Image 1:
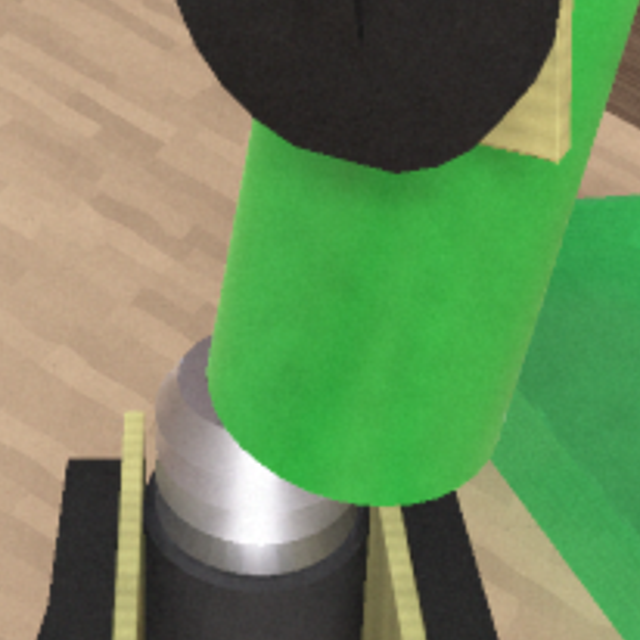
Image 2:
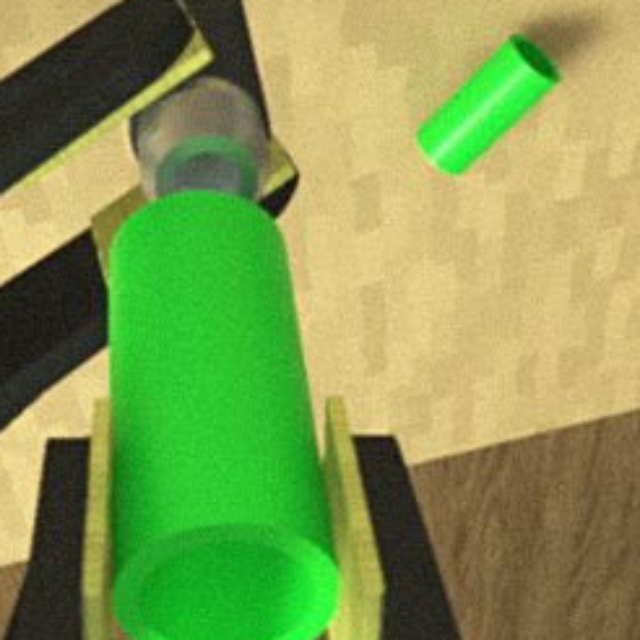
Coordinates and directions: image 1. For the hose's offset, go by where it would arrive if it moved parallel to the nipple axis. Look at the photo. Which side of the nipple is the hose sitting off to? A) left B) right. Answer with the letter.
B

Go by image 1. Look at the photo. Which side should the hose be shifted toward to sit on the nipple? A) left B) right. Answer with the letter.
A

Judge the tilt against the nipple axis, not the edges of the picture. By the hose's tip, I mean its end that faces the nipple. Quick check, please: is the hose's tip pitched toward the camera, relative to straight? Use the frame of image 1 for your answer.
No

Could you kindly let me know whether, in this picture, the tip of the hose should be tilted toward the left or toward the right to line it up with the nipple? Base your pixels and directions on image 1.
The tip should be tilted toward the right.

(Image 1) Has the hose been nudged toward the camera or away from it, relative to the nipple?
Toward it

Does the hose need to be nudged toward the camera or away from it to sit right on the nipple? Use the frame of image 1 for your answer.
Away from it

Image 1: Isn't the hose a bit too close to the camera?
Yes
